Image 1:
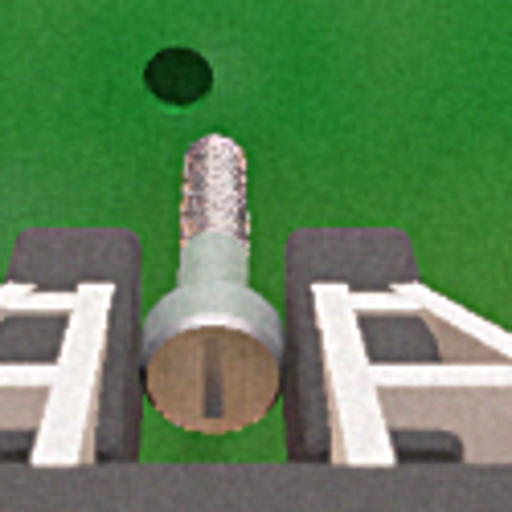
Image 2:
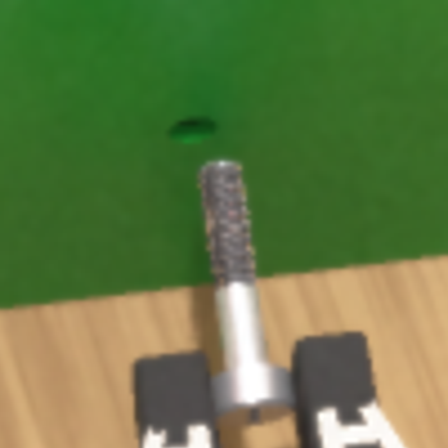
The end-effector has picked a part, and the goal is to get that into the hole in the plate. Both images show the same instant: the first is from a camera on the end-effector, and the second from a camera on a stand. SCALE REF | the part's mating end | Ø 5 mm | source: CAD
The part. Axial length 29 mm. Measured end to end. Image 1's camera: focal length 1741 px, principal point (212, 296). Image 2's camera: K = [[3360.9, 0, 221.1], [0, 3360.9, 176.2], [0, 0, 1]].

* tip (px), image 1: (214, 162)
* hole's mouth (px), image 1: (178, 79)
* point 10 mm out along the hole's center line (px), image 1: (175, 123)
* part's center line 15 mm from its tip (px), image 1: (213, 262)
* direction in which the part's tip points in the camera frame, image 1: [0.00, -0.55, 0.84]
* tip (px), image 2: (219, 168)
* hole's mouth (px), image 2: (192, 130)
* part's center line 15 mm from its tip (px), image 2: (236, 294)
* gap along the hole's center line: 2.0 mm
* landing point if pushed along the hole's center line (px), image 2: (216, 153)
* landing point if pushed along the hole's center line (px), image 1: (214, 153)
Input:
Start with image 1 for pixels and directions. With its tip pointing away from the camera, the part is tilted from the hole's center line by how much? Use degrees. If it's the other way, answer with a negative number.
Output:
-7.6
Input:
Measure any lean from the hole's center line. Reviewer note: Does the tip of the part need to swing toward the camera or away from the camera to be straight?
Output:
The tip needs to swing 7.6° away from the camera.
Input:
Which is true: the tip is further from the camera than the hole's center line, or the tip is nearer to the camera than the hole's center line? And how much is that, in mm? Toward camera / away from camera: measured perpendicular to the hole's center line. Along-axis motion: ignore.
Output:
6.1 mm further
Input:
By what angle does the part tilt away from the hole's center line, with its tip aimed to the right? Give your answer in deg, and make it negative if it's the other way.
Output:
0.0
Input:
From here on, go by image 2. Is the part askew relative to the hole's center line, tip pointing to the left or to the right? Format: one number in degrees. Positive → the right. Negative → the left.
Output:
0.8
